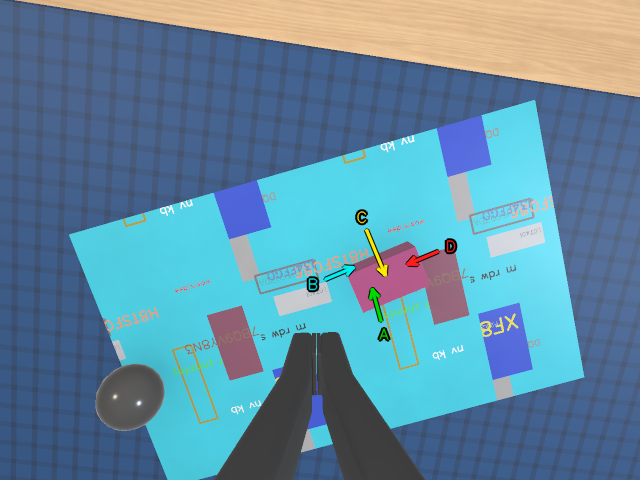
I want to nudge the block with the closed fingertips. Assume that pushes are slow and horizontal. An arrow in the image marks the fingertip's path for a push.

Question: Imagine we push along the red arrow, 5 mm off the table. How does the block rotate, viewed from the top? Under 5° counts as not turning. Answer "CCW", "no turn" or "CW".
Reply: no turn
